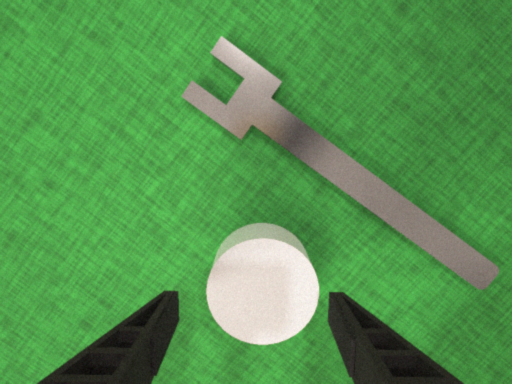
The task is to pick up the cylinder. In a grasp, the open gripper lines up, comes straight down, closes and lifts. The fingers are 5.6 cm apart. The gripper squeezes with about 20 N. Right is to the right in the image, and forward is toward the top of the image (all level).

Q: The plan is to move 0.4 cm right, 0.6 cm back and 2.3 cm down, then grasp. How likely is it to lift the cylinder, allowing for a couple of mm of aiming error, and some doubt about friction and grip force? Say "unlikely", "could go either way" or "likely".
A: could go either way

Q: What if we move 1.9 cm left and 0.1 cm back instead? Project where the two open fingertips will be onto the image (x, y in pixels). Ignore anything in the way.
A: (129, 308) and (278, 309)

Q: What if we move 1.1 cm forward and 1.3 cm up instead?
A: (169, 292) and (337, 294)

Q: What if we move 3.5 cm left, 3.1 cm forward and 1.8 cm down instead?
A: (99, 213) and (235, 214)

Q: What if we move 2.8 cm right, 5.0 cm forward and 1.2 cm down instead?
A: (252, 169) and (397, 170)

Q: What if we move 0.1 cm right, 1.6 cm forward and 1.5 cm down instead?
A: (189, 252) and (325, 253)

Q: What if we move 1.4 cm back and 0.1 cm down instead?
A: (181, 337) and (326, 338)
